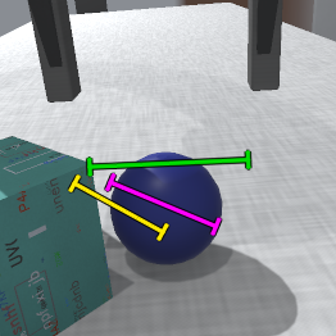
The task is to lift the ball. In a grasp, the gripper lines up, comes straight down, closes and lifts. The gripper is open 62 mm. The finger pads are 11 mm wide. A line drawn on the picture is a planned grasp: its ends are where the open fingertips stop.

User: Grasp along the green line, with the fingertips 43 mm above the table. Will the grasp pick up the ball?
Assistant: No
